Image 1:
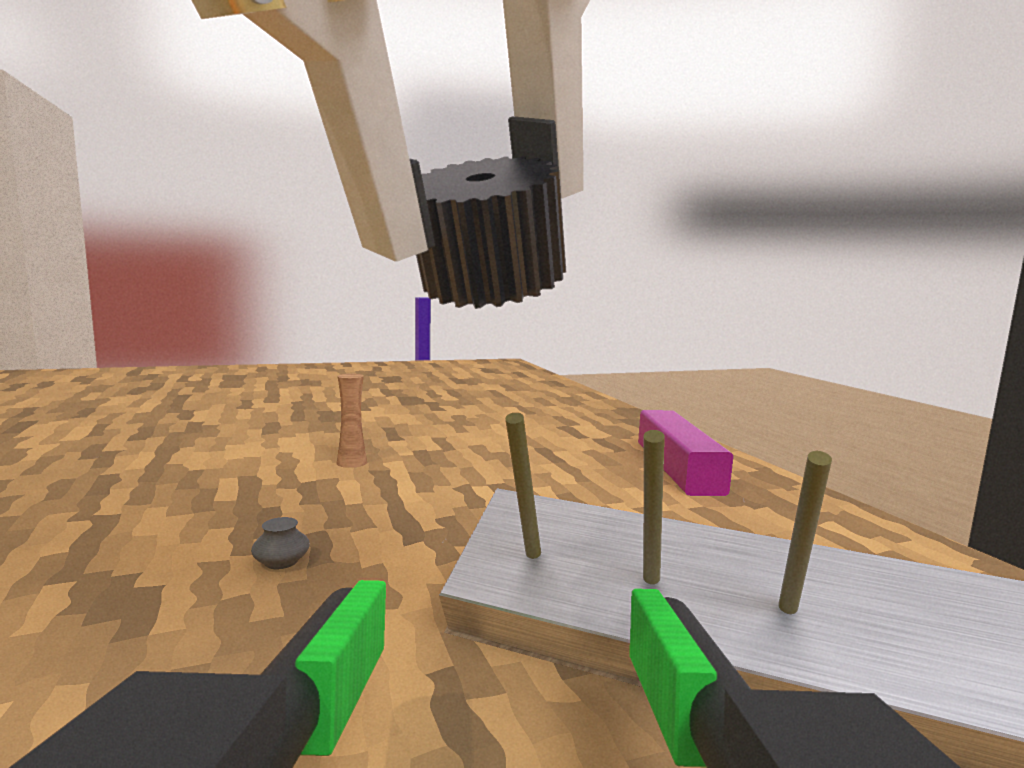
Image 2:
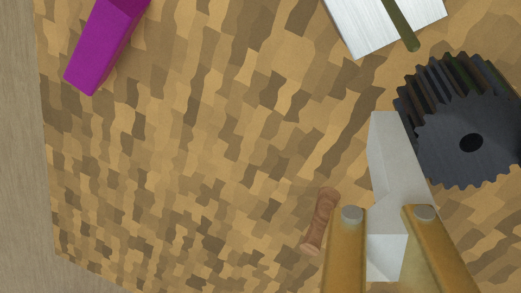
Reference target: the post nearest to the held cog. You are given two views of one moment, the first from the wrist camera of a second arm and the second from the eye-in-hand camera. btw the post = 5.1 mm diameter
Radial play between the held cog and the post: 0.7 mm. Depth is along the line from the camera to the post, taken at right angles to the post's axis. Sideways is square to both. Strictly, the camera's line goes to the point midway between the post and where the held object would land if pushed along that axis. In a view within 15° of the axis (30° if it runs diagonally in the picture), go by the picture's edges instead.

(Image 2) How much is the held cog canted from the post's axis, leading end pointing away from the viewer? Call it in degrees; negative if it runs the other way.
0
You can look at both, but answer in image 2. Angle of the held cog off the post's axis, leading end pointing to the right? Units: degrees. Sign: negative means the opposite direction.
0
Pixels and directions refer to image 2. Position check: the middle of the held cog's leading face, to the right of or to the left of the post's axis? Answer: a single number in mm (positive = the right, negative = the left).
0.6
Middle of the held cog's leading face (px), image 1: (494, 275)
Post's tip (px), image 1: (514, 417)
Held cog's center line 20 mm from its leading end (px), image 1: (482, 189)
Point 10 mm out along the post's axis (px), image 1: (510, 387)
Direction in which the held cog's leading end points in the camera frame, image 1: [0.11, 0.83, 0.55]
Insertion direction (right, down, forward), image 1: [0.11, 0.83, 0.55]
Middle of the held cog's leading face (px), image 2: (447, 101)
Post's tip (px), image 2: (413, 46)
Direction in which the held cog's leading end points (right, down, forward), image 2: [0.00, -0.57, 0.82]
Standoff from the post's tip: 42.0 mm
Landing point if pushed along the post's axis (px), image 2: (414, 45)
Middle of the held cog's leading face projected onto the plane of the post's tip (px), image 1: (514, 419)
